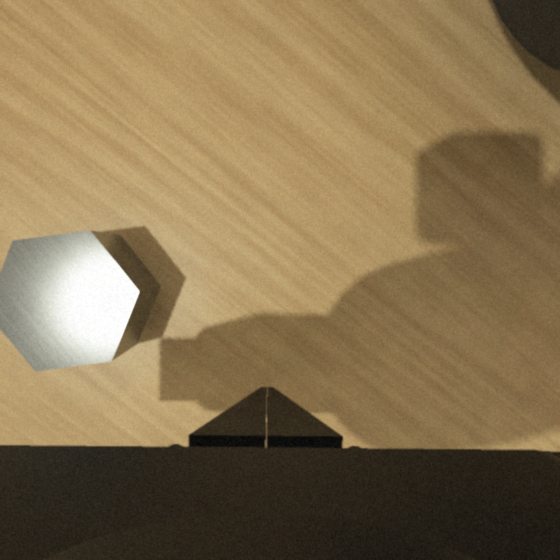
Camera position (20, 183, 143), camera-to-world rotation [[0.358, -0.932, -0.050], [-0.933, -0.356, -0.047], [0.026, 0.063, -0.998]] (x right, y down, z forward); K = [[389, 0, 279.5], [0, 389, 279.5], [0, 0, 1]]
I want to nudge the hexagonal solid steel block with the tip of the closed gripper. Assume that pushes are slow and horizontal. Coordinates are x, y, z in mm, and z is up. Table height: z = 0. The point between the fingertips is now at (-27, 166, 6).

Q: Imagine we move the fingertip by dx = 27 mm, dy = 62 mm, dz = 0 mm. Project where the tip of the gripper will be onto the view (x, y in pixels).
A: (129, 263)

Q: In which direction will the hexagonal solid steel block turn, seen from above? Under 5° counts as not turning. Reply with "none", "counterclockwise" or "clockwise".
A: counterclockwise
